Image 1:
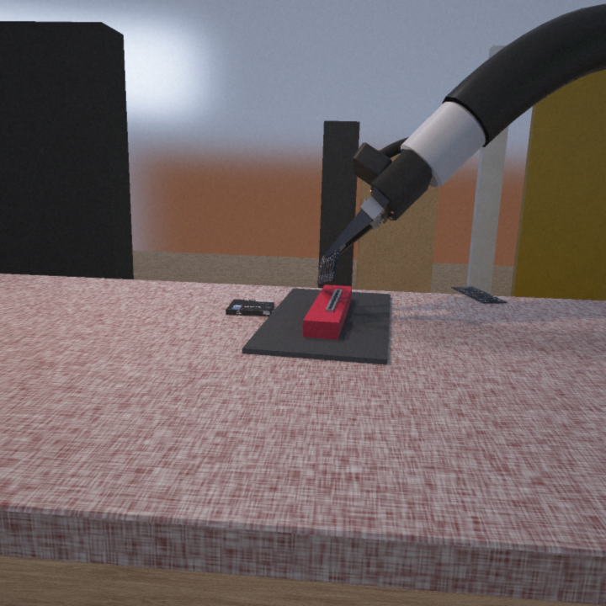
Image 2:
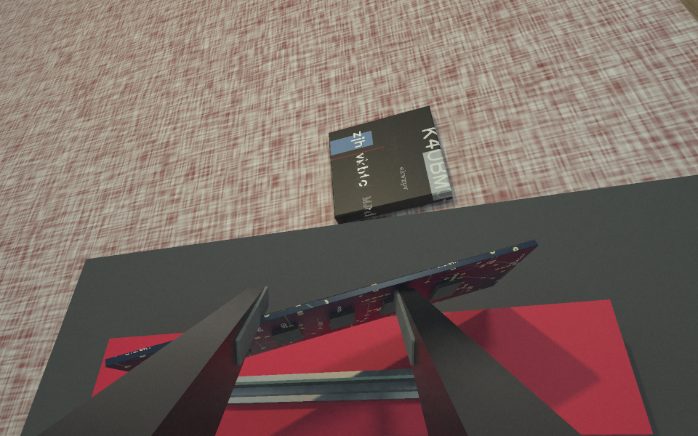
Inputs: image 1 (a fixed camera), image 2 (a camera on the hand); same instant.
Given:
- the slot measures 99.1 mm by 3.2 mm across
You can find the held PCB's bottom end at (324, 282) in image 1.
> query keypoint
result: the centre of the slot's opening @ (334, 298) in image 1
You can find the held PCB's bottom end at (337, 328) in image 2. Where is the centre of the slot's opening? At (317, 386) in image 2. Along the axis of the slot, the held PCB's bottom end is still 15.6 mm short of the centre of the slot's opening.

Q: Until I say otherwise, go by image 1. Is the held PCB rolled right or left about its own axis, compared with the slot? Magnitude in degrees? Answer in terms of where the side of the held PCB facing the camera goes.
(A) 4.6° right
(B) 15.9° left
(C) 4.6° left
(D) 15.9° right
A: D

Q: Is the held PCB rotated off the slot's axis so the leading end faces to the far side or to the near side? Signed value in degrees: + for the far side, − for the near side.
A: -16.1

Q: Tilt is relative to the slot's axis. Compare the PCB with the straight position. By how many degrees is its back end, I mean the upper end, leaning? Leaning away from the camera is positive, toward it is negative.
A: +16.1°

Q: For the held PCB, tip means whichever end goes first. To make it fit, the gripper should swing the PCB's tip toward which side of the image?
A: Right

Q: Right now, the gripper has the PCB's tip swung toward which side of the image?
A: Left

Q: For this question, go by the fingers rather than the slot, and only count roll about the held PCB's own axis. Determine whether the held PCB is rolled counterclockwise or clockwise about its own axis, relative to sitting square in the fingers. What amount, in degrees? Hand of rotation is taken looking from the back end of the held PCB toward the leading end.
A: 15.9° counterclockwise

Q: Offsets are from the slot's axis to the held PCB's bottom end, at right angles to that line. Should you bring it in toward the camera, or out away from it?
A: In toward the camera

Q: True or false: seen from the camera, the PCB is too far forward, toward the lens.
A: False
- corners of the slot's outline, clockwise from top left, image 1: (337, 289), (339, 289), (331, 308), (328, 308)
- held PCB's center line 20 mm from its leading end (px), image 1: (327, 265)
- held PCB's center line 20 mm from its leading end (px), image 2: (335, 313)
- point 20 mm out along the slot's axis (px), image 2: (292, 373)
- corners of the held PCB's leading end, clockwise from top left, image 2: (176, 371), (482, 283), (485, 288), (177, 377)
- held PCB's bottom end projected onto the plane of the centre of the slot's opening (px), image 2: (352, 342)
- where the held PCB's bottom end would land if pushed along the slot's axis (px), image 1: (324, 295)
